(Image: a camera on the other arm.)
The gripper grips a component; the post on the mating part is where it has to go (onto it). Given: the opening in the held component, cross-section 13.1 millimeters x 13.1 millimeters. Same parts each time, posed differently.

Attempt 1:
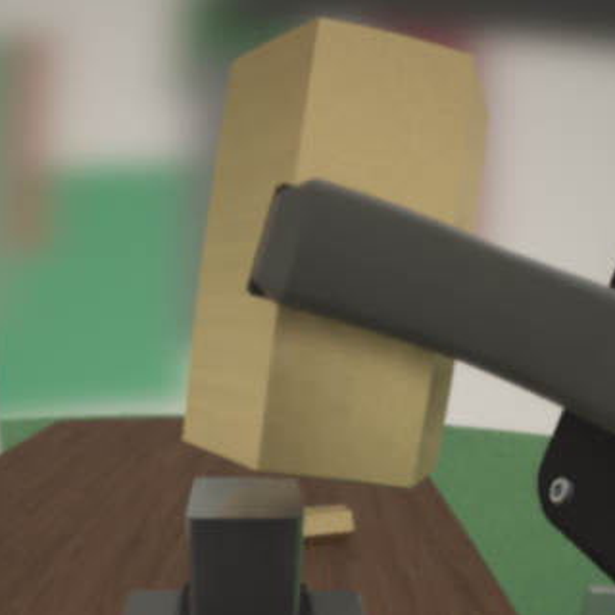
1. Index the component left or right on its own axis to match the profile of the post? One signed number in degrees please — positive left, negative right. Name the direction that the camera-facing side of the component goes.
32.7
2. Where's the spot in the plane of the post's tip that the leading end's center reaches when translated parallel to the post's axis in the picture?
(312,489)
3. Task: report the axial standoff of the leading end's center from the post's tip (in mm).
4.3

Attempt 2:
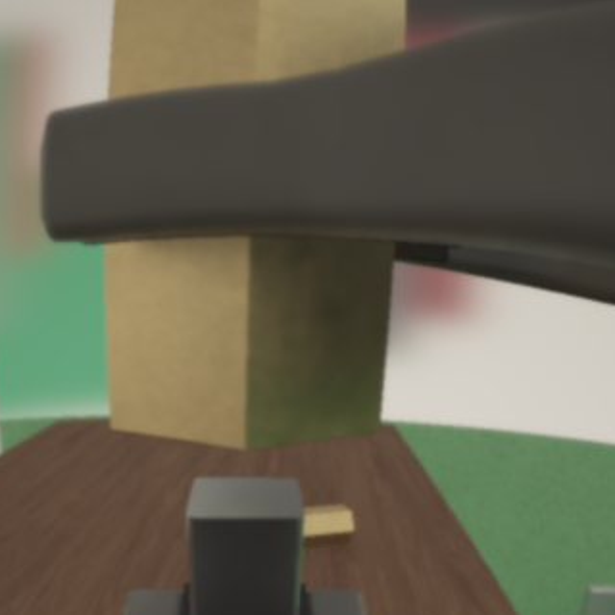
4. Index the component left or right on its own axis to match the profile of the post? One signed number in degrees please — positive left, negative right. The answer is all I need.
0.0
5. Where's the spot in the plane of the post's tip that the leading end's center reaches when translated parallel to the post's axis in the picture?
(244,496)
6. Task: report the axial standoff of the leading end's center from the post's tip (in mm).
9.9

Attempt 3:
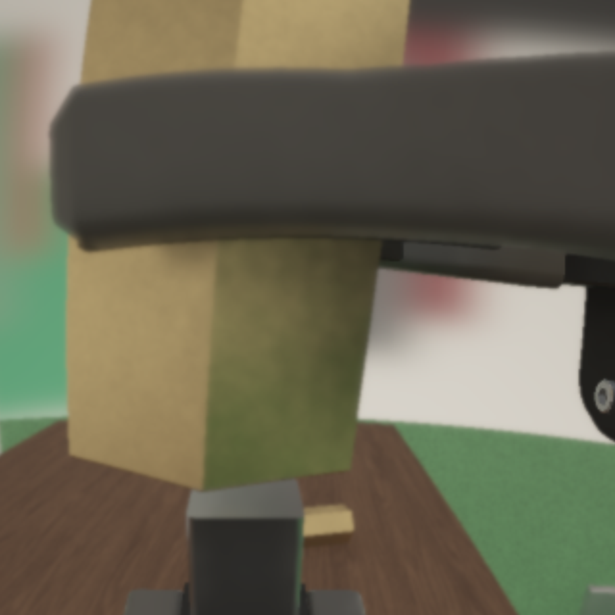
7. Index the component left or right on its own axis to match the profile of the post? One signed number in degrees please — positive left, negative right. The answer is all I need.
0.0
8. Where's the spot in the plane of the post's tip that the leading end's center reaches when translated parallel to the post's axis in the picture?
(213,508)
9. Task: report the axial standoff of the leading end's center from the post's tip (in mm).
7.9

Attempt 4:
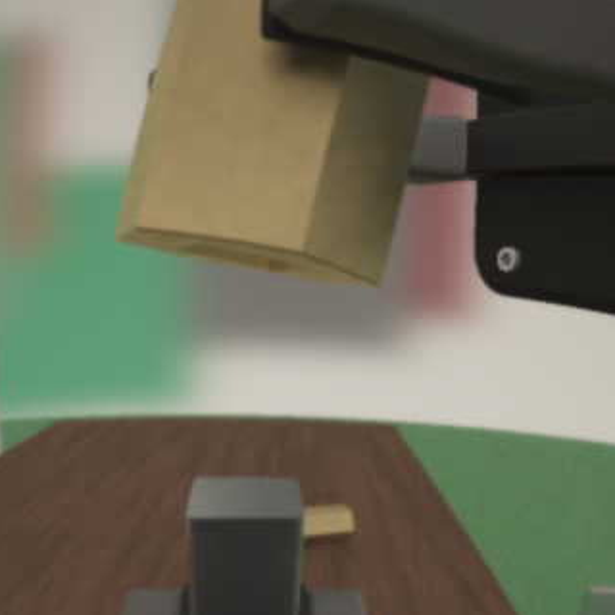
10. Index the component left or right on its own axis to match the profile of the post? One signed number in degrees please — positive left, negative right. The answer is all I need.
19.9
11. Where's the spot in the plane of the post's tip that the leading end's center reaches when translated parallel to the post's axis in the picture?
(238,483)
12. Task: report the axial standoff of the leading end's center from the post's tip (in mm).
26.8

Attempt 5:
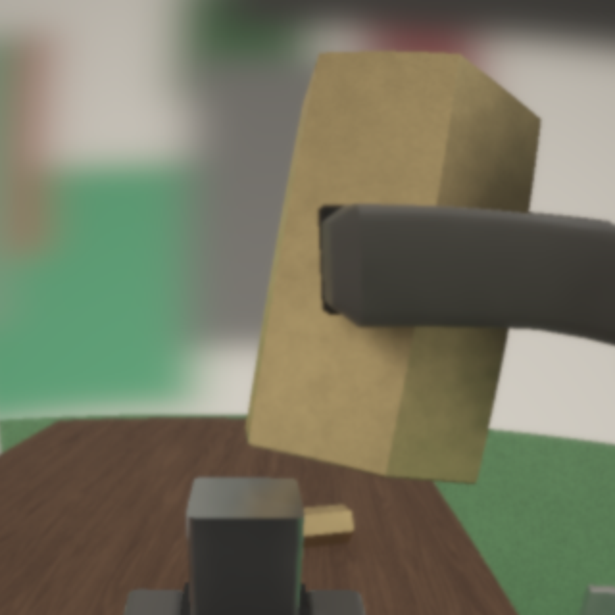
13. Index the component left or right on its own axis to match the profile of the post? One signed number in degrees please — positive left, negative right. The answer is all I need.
1.0
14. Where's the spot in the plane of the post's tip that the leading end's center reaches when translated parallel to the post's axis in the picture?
(351,483)
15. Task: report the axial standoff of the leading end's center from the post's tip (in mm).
3.8

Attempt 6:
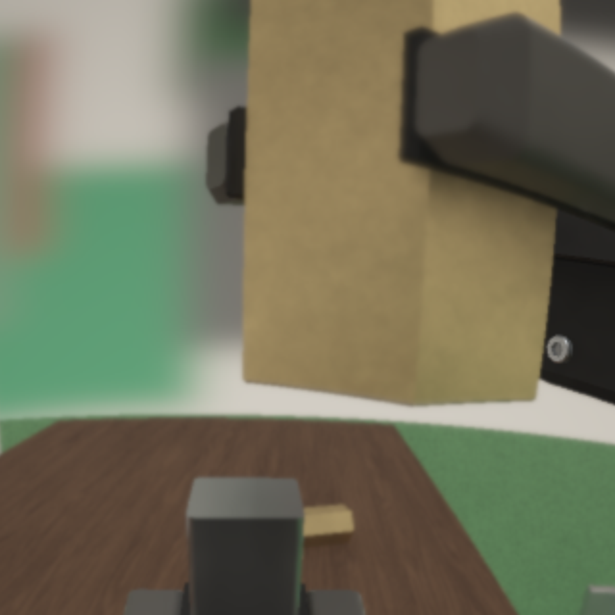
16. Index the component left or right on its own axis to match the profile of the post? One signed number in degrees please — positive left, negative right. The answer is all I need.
-3.2
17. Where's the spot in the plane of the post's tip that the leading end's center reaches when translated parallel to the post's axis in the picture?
(368,518)
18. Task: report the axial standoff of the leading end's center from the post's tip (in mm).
15.6

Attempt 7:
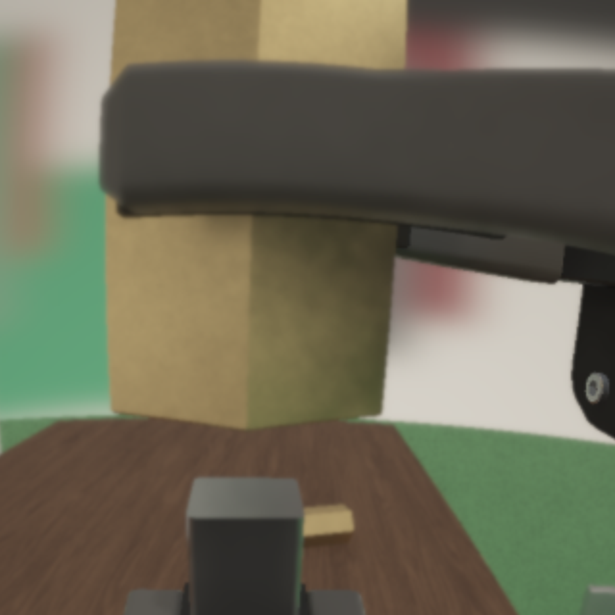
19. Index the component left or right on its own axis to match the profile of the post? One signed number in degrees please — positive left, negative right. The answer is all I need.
0.0
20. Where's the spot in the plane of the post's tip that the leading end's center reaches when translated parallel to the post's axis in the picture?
(245,496)
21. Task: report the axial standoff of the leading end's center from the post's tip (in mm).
11.6

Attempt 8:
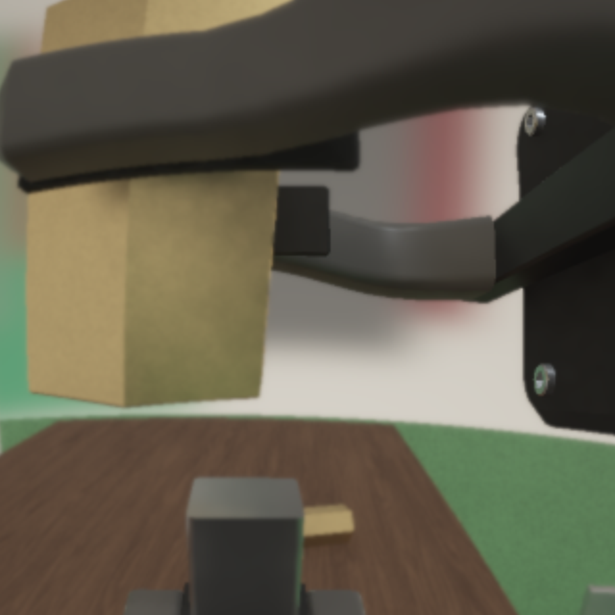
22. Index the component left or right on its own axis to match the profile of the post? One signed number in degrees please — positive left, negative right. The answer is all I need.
-2.5
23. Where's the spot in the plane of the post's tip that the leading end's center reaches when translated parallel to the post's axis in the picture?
(156,472)
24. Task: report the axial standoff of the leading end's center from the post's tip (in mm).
11.8
